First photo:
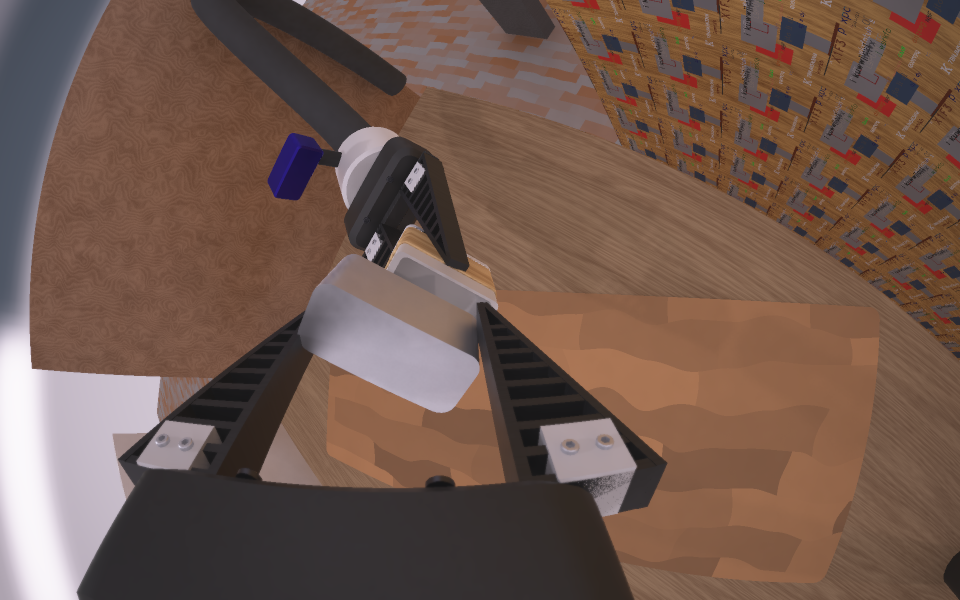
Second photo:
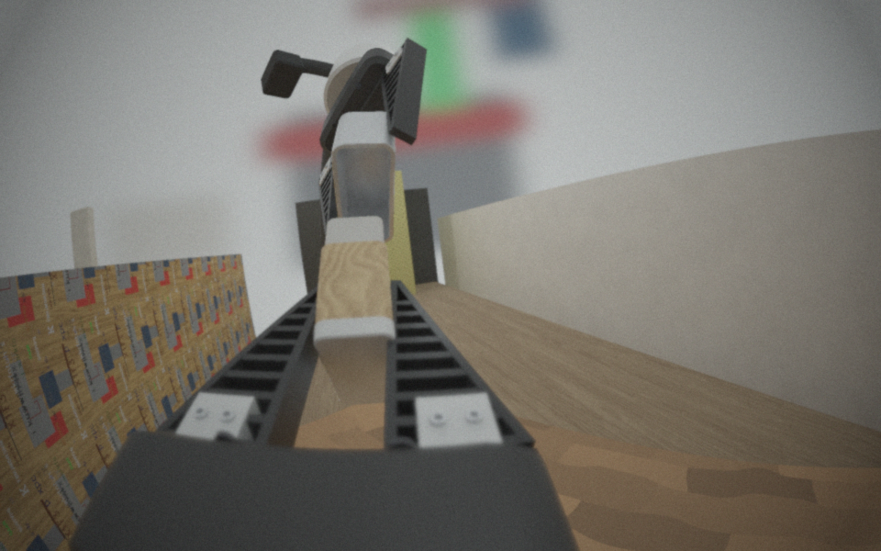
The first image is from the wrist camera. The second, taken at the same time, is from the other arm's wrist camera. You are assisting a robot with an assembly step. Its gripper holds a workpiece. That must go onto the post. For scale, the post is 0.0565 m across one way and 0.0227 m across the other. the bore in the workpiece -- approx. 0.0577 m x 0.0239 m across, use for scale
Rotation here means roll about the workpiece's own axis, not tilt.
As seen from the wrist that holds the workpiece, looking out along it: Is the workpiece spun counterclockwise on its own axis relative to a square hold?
No

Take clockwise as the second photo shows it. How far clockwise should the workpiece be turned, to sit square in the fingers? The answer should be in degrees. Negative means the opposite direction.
30

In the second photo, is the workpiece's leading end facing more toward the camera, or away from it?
Toward
